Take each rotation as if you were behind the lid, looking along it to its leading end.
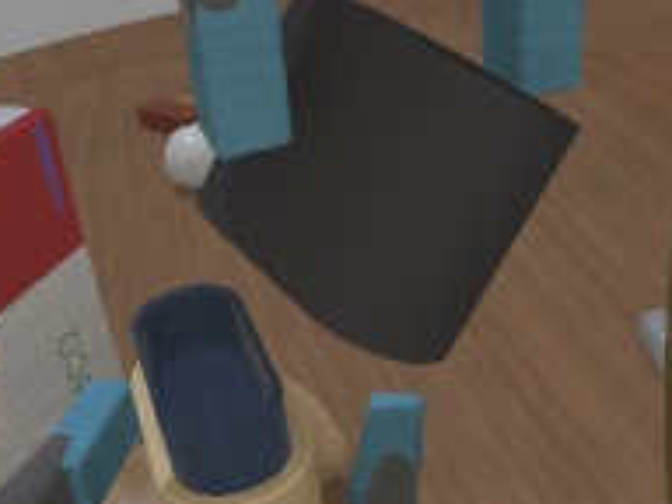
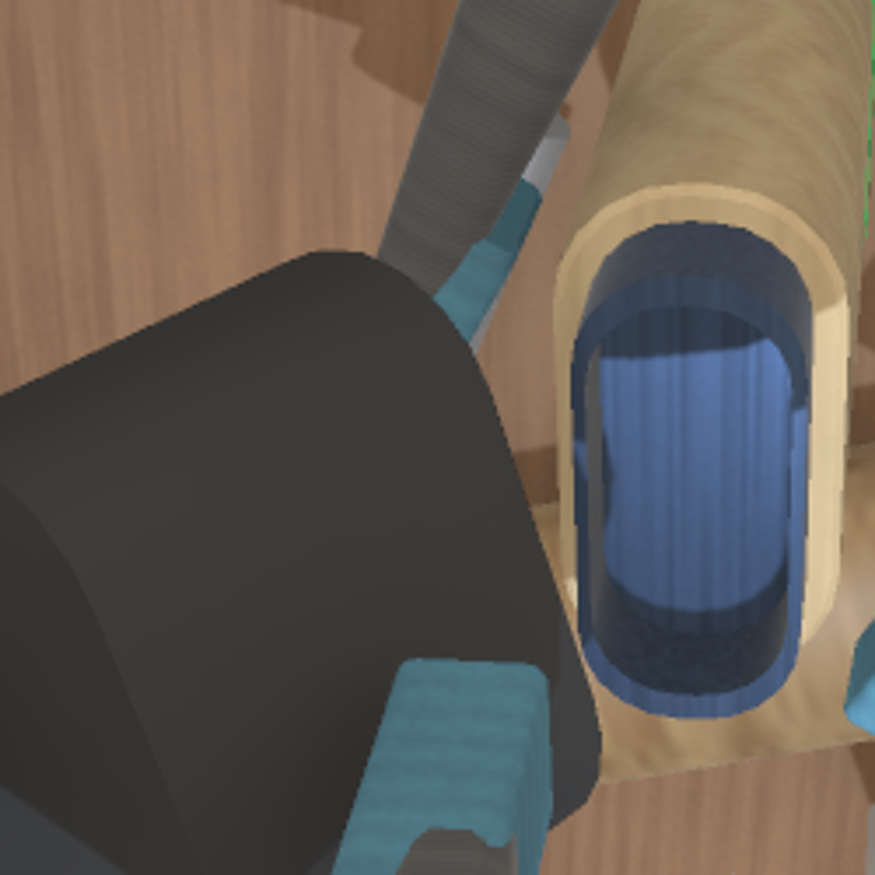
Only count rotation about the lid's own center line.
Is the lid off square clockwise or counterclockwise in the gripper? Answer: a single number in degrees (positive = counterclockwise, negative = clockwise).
21
